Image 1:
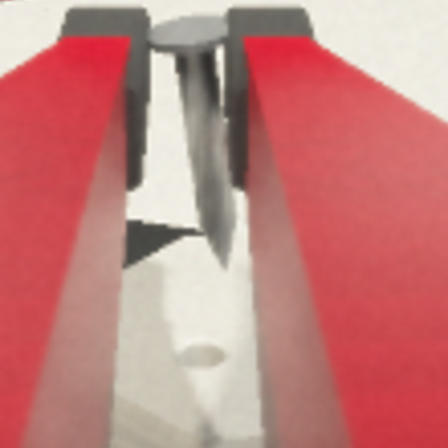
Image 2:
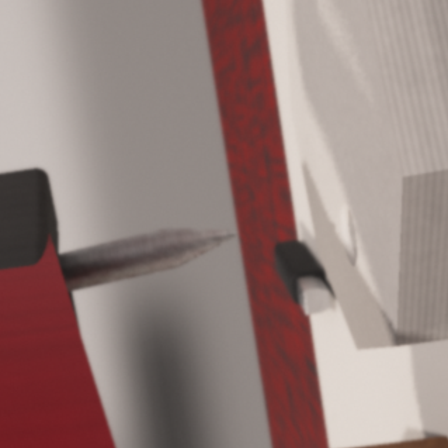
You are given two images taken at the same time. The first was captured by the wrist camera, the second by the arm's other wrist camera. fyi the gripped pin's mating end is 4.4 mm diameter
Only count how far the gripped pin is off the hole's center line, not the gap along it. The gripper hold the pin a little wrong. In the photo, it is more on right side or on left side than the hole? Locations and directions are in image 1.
Right side
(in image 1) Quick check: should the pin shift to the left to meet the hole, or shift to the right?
It should shift to the left.
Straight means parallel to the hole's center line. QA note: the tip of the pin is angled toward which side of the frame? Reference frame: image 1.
Right
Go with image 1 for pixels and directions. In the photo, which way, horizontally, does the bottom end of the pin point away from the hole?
Right
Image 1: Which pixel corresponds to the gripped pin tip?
(225,269)
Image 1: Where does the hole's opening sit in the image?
(201,352)
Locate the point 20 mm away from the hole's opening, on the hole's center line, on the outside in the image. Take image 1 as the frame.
(194,205)
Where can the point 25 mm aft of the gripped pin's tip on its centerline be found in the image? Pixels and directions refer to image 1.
(196,65)
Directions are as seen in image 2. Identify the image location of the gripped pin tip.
(235,233)
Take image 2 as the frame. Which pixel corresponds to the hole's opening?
(348,234)
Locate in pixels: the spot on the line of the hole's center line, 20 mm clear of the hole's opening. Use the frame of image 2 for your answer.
(161,264)
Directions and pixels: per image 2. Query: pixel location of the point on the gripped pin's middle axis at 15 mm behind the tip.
(99,264)
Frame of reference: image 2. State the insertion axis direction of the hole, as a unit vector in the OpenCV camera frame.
[0.97, -0.16, -0.16]
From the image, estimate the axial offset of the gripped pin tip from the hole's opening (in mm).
11.8 mm
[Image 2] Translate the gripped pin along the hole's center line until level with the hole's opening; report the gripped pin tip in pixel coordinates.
(349,214)
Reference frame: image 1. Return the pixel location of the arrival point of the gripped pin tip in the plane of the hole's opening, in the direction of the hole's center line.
(227,353)
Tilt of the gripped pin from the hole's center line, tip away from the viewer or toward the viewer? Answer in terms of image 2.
Toward
